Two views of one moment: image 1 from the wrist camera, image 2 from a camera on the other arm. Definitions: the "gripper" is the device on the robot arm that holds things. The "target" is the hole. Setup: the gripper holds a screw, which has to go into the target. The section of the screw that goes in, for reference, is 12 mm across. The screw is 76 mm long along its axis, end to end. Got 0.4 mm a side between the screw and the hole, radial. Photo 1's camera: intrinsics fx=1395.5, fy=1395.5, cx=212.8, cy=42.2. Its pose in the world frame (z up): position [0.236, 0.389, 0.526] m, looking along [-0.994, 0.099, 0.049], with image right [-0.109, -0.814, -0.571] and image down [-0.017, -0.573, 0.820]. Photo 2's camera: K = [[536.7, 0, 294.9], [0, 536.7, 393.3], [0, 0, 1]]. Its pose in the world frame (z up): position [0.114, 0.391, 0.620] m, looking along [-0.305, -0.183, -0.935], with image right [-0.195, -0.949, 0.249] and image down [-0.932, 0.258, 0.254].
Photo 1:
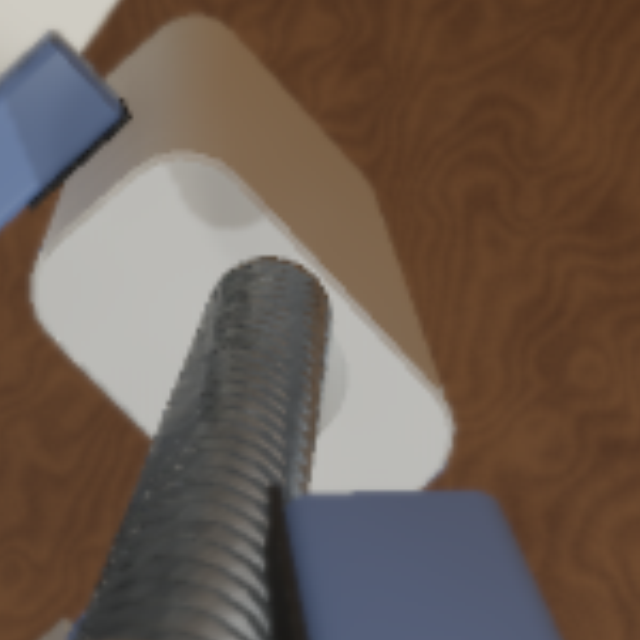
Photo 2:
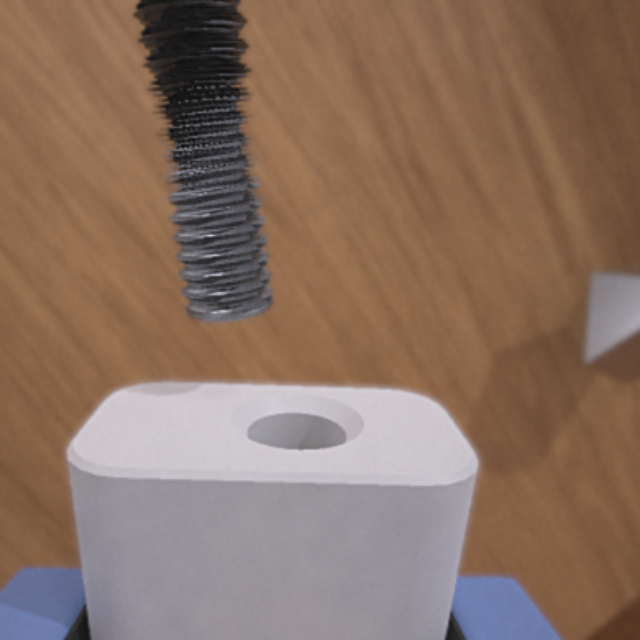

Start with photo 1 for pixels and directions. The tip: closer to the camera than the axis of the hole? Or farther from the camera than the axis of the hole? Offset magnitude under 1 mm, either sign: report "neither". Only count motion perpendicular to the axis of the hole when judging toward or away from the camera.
Closer
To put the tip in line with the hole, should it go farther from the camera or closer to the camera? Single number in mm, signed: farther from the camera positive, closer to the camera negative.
+12.1
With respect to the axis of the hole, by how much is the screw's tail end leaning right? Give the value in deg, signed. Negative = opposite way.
-7
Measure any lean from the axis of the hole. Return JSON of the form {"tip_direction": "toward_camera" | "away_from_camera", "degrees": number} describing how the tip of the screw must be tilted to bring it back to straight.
{"tip_direction": "toward_camera", "degrees": 3}
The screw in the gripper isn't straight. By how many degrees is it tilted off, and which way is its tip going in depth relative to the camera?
3°, tip away from the camera
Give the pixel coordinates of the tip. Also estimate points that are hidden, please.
(271, 313)
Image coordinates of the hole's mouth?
(267, 378)
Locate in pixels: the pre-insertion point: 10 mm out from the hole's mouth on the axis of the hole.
(271, 423)
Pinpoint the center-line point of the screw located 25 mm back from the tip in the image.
(240, 429)
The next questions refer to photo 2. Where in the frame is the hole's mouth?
(297, 418)
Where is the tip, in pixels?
(230, 308)
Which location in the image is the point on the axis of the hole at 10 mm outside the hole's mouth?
(301, 342)
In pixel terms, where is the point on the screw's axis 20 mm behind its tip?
(207, 139)
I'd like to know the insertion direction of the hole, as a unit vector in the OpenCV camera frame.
[-0.04, 0.93, 0.37]
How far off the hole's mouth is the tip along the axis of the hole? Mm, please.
11.9 mm
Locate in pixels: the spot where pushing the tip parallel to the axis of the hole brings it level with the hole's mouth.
(230, 392)
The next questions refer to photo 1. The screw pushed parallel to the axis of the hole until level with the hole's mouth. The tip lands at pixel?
(267, 268)
